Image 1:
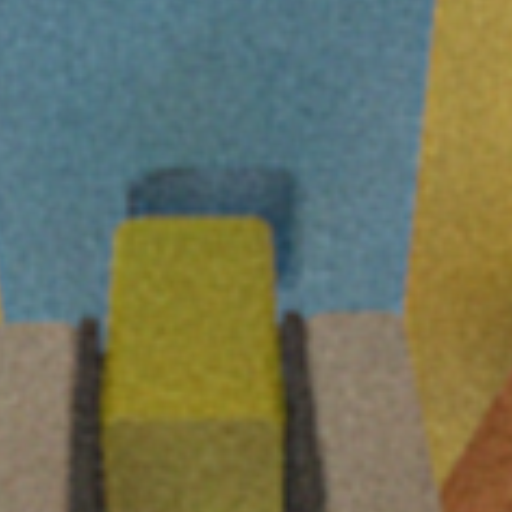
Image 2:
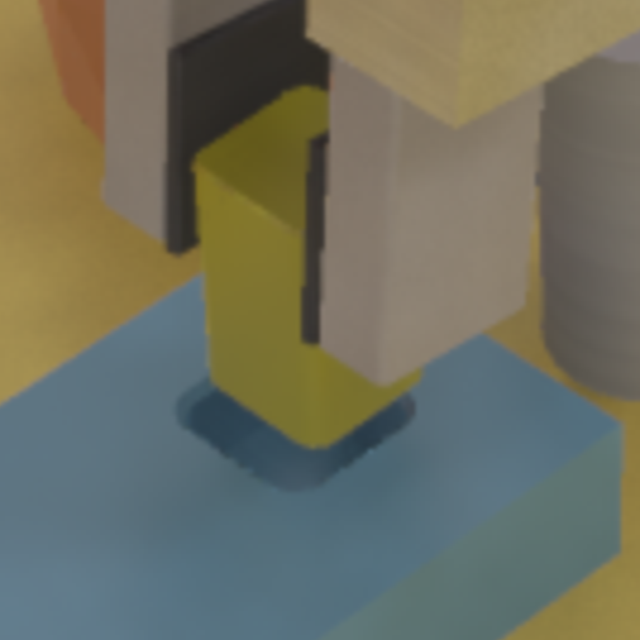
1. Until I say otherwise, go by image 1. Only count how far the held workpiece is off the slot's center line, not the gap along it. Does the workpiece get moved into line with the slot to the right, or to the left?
right
